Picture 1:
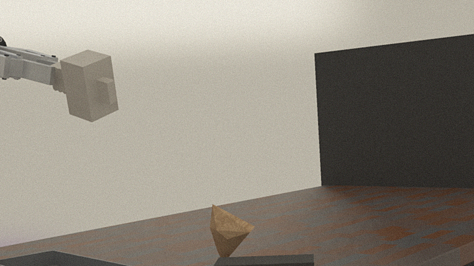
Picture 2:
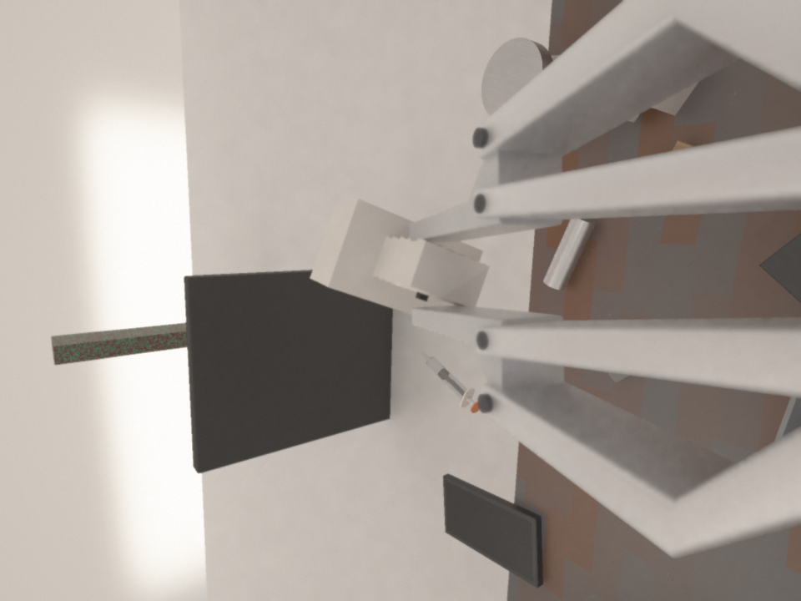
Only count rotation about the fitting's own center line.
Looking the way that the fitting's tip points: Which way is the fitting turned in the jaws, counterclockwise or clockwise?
clockwise
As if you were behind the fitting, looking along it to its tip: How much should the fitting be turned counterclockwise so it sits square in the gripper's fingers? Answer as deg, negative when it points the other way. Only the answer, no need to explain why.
20
